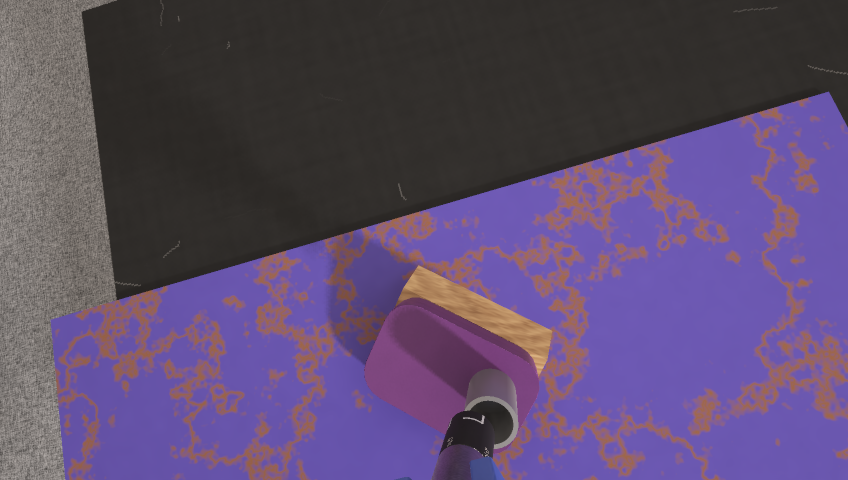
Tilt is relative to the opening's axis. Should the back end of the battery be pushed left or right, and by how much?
Right, 2°
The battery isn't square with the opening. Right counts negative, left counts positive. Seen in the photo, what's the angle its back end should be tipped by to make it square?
-2°
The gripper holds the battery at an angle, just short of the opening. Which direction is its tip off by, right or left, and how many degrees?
Right, 2 degrees
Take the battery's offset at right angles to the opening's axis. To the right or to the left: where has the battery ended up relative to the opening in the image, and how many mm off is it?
To the left, 5.5 mm
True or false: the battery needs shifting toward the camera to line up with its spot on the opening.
False
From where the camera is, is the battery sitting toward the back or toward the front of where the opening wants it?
front
